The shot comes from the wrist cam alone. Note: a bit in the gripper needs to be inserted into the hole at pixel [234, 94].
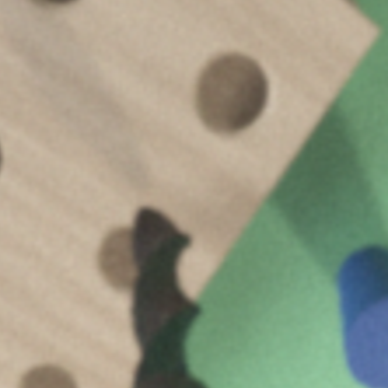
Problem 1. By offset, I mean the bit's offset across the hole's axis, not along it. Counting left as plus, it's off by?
15 mm

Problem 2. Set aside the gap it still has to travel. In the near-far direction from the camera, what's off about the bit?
It's too far from the camera.

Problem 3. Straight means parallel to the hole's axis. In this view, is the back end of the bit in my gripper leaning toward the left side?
No
